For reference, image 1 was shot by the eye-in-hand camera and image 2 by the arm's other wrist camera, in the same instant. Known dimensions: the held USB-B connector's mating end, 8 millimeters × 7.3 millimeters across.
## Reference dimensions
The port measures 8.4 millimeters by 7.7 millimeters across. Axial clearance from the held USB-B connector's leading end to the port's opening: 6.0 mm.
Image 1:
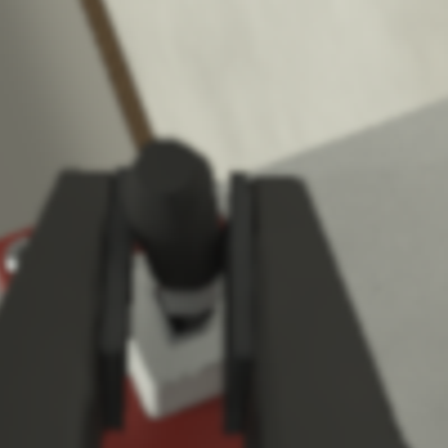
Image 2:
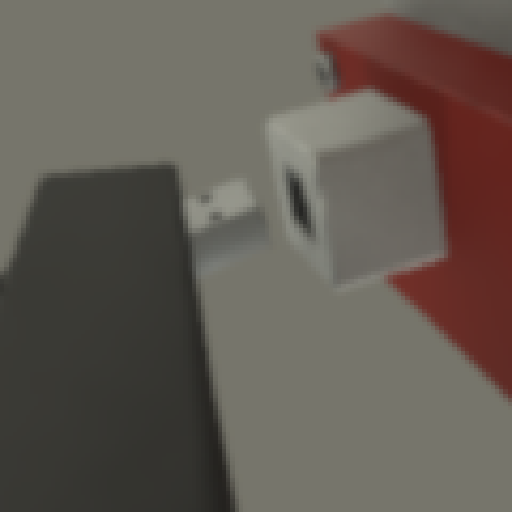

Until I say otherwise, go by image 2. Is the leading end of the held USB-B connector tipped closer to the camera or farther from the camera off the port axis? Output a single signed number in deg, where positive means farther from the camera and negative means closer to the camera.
-2.5
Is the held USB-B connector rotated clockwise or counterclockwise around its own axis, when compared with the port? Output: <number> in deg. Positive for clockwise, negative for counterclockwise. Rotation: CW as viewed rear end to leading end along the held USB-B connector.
+24.8
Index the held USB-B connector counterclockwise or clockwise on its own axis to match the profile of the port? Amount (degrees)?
counterclockwise, 24.8 degrees
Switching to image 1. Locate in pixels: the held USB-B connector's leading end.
[193, 286]
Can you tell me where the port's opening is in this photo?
[186, 304]
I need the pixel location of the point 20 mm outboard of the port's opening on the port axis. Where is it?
[190, 247]
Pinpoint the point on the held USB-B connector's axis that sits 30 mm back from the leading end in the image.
[172, 198]
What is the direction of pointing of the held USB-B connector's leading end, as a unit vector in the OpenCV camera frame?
[0.13, 0.38, 0.91]
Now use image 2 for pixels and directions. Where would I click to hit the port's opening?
[298, 202]
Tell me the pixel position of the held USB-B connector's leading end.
[255, 208]
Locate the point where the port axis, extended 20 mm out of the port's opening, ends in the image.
[155, 245]
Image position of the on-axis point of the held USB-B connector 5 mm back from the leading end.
[220, 223]
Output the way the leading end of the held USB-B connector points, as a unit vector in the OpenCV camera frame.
[0.92, -0.39, -0.02]
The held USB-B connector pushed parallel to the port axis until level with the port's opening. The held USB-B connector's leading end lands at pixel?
[297, 196]
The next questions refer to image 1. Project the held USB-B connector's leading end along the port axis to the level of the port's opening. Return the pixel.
[191, 302]
